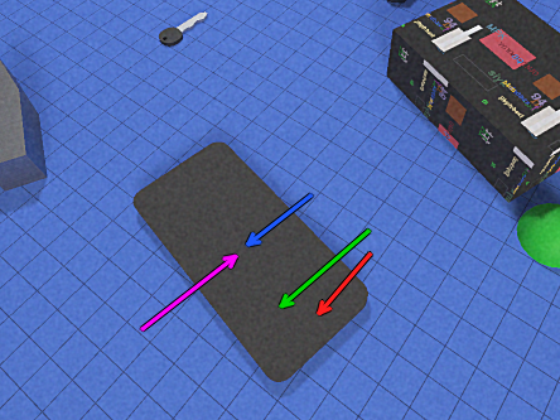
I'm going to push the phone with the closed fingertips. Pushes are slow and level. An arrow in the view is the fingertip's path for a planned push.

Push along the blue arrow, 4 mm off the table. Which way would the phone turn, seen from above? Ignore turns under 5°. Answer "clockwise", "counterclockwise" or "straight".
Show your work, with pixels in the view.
The push goes from [311, 195] to [248, 244].
In the view, it goes mostly left.
The center of mass is at [244, 246].
The push's line passes through the center of mass.
Pushing left, through the center of mass, slides it with almost no turn.
Answer: straight
